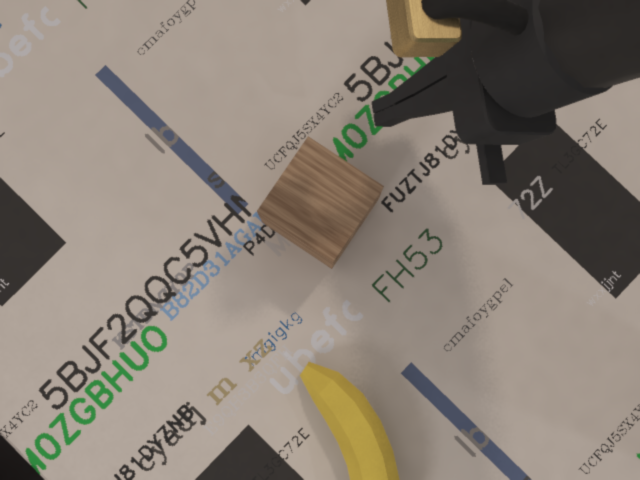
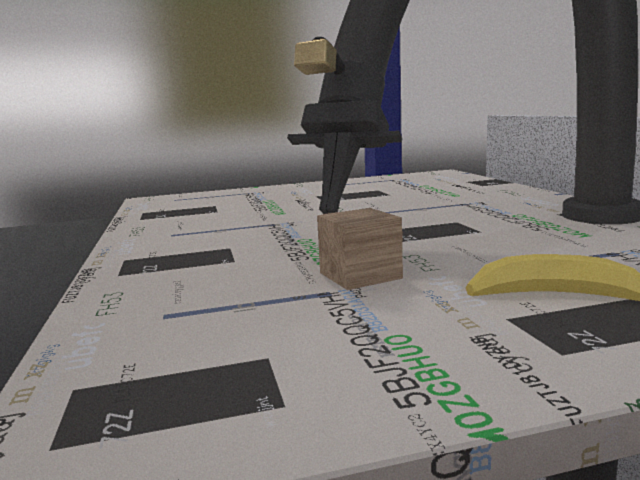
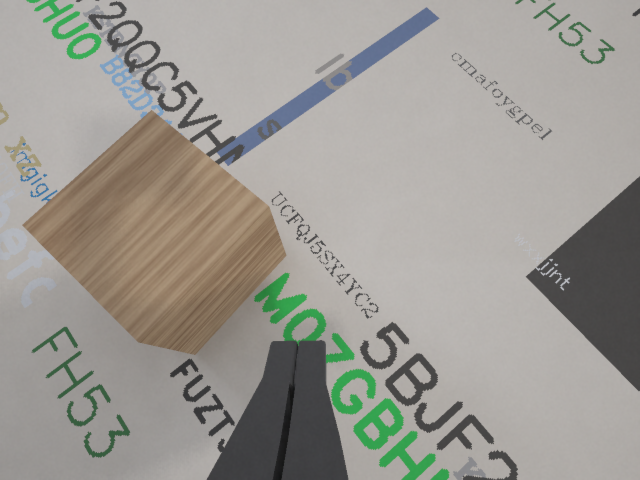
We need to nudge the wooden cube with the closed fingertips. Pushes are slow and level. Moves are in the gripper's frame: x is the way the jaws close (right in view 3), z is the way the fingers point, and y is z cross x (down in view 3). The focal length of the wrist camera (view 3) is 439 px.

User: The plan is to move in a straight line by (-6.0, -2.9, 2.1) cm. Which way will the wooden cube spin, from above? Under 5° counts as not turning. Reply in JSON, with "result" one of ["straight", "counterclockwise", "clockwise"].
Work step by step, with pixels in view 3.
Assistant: The push goes from (298, 360) to (119, 250).
In view 3, it goes mostly left.
The center of mass is at (175, 242). Projected to the push's height, it's at (154, 223).
The push's line passes below the center of mass.
Pushing left, below the center of mass, turns it clockwise.
Answer: {"result": "clockwise"}
